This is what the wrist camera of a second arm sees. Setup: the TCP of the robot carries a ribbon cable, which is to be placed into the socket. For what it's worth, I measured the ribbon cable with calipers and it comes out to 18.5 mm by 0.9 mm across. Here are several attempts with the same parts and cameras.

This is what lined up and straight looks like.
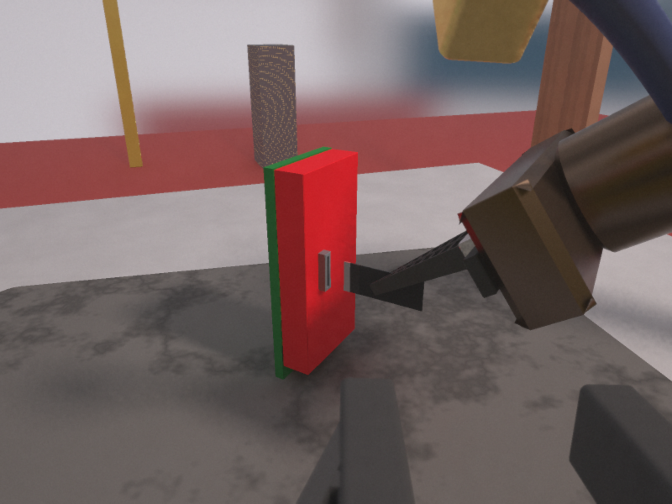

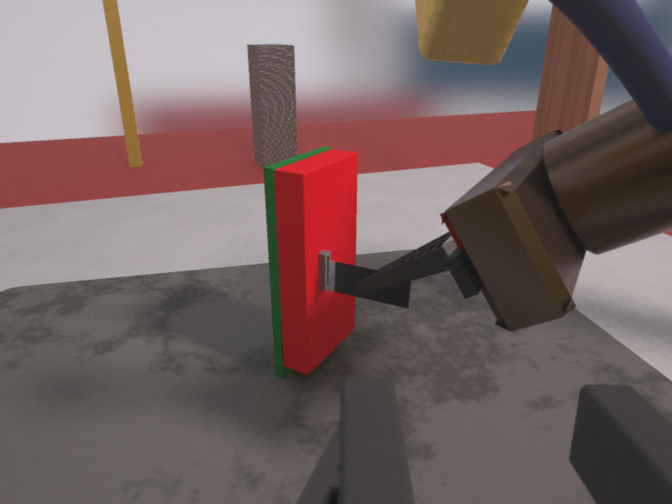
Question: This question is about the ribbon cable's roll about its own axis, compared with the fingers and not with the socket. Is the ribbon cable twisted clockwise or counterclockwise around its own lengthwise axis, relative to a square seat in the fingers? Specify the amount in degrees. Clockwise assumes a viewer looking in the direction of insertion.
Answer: clockwise, 4 deg
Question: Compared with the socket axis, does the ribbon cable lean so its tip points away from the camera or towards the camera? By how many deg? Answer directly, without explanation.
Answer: towards, 5 deg
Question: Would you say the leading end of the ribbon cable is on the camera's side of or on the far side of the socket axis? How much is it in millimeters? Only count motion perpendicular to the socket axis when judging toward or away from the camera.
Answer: camera's side, 6 mm
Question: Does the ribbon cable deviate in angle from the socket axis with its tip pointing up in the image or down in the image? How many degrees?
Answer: down, 2 deg
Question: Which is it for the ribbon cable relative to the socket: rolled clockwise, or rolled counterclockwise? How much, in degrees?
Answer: clockwise, 4 deg
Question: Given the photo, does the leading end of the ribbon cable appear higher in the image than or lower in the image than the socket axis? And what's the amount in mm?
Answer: lower, 2 mm
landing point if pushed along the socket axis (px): (322, 273)
